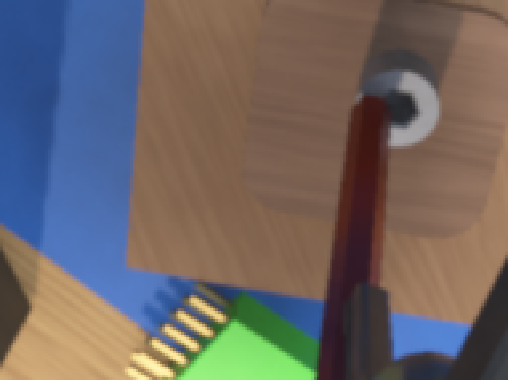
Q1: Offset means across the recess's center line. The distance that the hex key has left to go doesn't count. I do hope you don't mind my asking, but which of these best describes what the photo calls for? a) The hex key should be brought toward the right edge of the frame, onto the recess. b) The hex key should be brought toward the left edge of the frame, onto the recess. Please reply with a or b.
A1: a
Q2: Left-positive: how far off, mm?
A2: 4.5 mm
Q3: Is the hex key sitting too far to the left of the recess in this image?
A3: Yes
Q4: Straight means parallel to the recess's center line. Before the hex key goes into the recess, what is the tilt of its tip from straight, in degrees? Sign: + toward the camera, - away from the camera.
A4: +3°
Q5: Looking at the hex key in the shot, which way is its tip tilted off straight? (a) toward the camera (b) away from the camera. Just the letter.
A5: a
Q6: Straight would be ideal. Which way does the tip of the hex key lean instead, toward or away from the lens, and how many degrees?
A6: Toward the lens, 3°
